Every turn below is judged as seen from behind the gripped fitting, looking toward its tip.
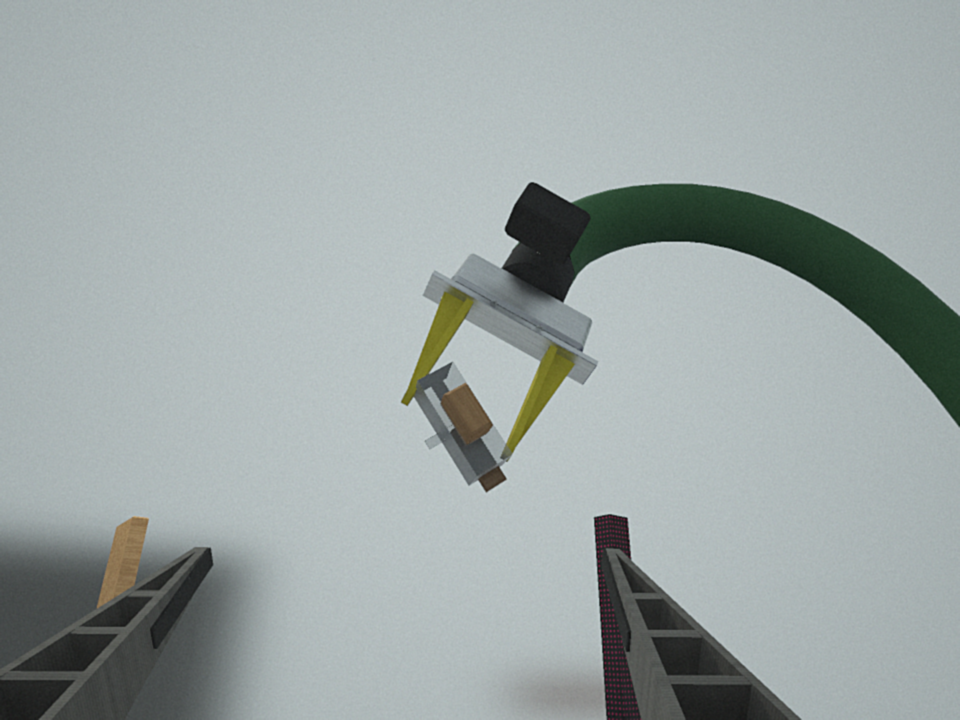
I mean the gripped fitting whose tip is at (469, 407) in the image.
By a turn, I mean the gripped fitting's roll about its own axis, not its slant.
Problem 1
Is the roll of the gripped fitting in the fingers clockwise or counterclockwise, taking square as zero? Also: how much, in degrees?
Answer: 30° counterclockwise
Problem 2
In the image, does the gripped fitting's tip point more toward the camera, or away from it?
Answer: Toward
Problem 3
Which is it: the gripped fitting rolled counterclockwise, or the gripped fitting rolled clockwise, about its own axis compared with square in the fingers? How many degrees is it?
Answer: 30° counterclockwise
